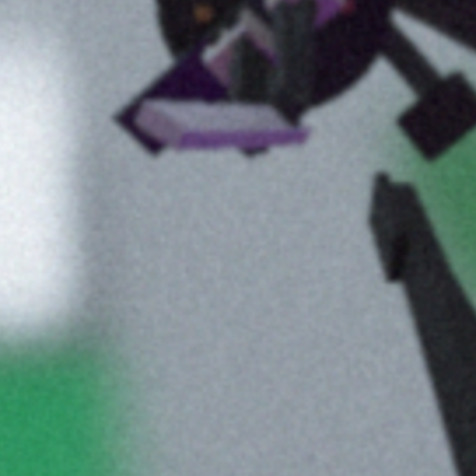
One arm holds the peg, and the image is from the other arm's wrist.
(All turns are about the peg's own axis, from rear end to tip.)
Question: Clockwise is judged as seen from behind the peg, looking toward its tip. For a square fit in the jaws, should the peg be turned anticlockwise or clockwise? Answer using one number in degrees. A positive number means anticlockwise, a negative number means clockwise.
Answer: +22
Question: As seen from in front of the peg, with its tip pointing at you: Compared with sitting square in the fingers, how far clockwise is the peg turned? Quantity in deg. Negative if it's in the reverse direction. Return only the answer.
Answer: -22
